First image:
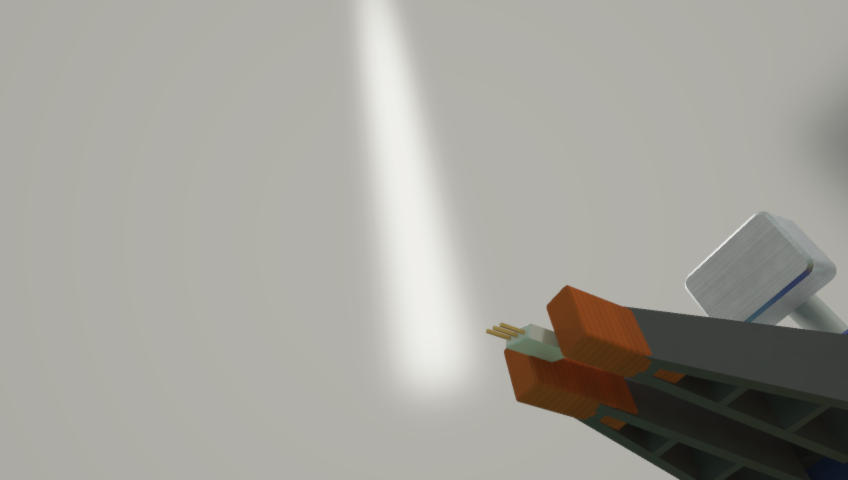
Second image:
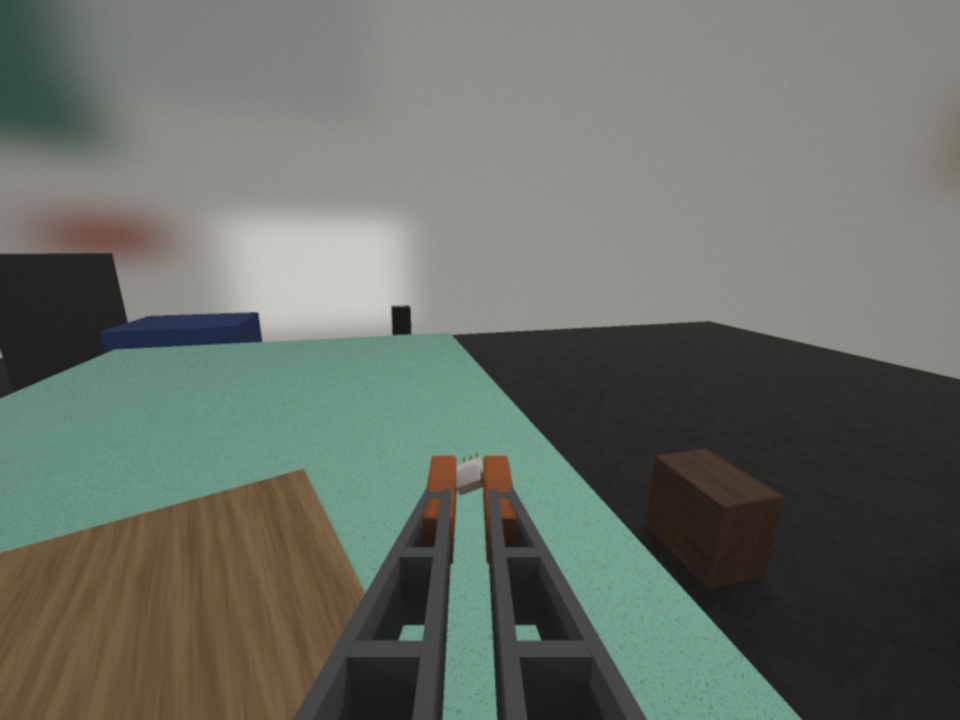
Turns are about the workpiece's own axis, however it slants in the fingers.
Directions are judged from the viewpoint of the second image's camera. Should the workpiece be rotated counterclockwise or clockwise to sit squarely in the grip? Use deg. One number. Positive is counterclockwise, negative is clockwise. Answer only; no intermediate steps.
-23
